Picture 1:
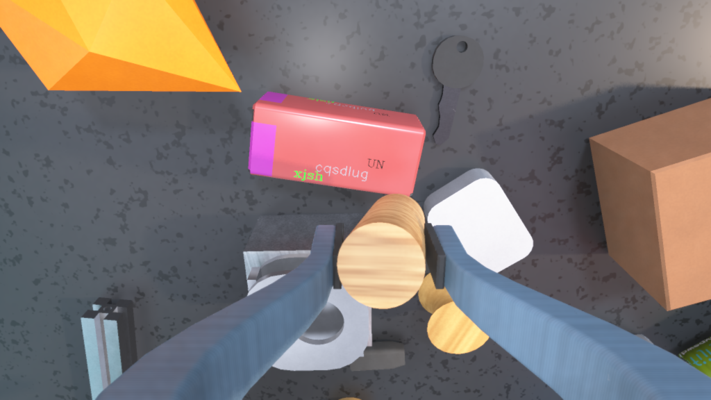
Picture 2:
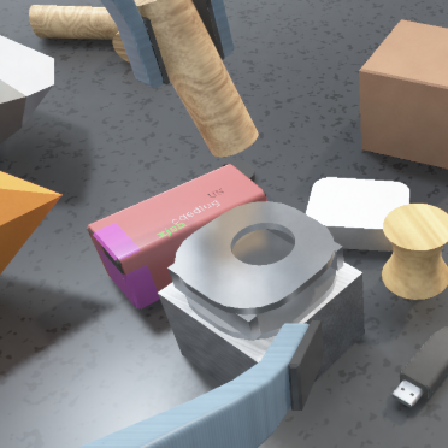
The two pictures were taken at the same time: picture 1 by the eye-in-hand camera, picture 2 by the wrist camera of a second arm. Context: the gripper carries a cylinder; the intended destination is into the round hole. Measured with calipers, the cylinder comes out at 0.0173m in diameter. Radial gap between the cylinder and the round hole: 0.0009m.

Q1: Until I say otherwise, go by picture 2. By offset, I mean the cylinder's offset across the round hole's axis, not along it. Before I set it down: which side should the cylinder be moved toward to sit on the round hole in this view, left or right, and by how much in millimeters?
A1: Right, 3 millimeters

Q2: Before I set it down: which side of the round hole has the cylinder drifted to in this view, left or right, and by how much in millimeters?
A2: Left, 3 millimeters

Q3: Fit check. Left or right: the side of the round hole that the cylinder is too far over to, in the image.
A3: Left

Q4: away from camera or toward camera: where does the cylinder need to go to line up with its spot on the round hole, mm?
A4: toward camera, 48 mm

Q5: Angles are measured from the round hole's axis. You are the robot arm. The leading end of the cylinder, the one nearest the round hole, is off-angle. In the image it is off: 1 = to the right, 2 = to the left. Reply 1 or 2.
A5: 1

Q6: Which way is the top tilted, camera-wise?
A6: Away from the camera.

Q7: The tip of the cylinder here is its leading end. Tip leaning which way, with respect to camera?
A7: Toward the camera.
